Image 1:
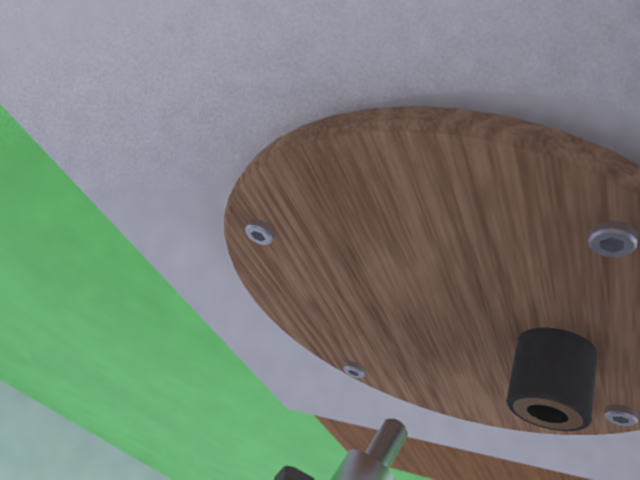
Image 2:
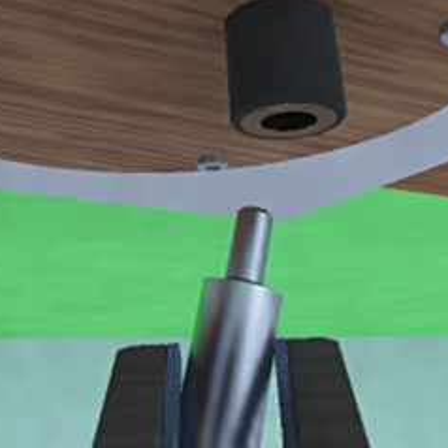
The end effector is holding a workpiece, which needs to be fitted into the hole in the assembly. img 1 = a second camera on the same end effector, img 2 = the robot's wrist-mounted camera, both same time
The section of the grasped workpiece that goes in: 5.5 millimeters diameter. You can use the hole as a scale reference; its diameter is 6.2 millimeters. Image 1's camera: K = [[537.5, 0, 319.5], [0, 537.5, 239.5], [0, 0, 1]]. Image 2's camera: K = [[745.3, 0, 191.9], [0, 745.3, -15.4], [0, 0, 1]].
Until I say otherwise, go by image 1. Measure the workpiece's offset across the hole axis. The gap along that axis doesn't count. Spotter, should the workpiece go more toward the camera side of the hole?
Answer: Yes
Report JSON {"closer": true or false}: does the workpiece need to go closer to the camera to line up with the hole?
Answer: {"closer": true}
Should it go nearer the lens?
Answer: Yes
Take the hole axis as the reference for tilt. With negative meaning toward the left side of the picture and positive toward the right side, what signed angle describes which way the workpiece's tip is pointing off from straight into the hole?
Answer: +11.4°
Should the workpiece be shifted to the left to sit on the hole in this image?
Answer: No
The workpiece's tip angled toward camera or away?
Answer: away
